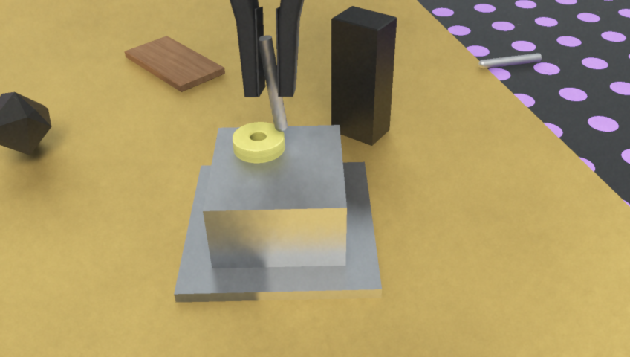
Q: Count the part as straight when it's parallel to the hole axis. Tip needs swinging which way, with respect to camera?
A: Away from the camera.
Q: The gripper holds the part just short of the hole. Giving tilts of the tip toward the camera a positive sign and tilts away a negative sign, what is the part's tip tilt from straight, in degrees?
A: +5°
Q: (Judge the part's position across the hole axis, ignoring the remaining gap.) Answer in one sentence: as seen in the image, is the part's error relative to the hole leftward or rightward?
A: Its error is rightward.
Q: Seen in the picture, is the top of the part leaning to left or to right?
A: left
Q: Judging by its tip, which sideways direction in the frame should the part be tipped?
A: Left
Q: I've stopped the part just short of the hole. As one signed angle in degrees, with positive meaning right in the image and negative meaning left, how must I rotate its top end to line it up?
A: 6°
